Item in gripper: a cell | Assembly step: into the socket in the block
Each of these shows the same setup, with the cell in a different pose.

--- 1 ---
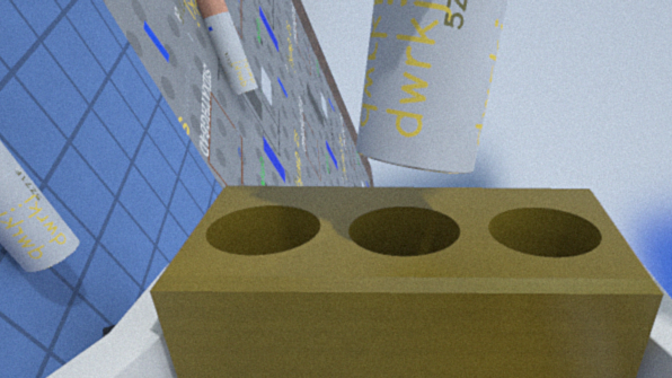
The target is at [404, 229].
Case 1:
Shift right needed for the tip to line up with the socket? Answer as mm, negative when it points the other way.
-1.6
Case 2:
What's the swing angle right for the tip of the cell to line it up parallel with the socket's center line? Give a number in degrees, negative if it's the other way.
9
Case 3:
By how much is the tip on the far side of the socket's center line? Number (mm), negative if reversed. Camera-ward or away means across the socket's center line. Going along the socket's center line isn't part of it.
-1.8
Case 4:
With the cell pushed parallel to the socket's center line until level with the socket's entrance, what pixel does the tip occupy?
[413, 234]

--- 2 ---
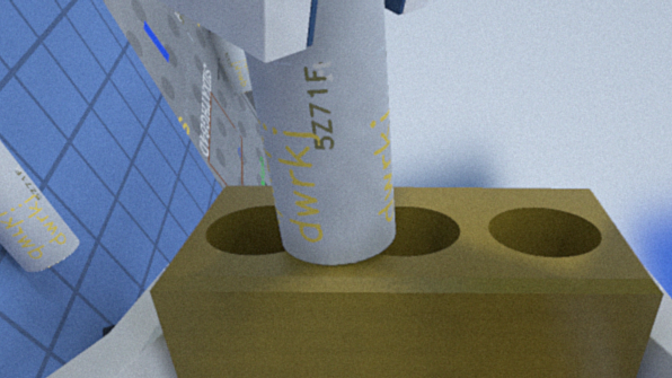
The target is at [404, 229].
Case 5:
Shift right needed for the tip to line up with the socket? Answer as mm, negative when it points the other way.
10.8
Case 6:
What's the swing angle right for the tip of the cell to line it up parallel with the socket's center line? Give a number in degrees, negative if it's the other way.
-2
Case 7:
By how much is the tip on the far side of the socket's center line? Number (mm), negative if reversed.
-3.2
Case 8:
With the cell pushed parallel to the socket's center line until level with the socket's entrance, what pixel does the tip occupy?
[339, 239]

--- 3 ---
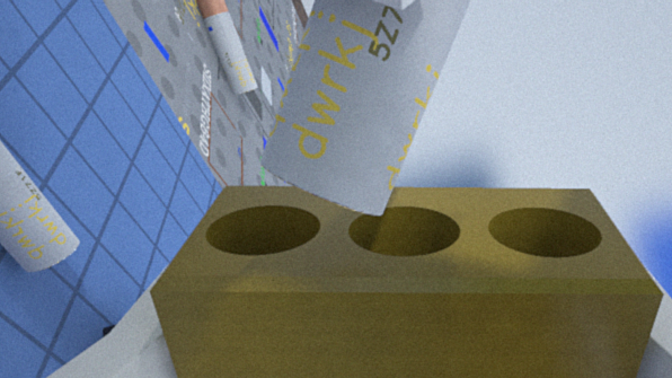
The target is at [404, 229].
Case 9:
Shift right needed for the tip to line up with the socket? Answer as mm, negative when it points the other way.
12.5
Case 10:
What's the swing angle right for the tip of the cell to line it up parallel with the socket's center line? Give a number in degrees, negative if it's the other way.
25
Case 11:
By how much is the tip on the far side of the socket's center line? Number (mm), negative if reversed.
-9.4
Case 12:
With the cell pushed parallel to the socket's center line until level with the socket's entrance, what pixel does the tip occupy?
[328, 258]

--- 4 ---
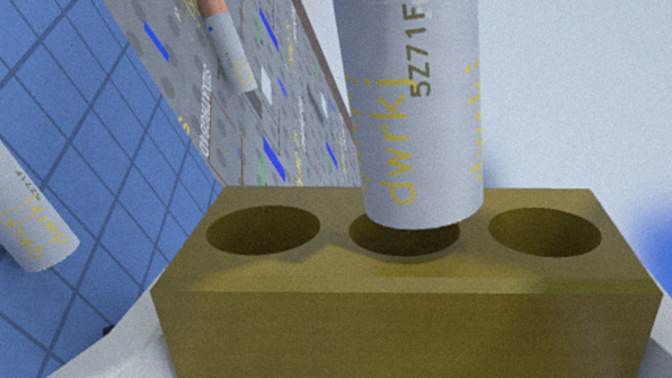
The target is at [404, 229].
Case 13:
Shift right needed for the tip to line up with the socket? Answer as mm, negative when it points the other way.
-3.2
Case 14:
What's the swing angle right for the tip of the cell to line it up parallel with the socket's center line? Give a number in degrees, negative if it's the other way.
-6
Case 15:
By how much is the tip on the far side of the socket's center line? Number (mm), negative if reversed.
-4.9
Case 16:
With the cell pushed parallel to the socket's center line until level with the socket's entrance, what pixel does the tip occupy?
[423, 243]
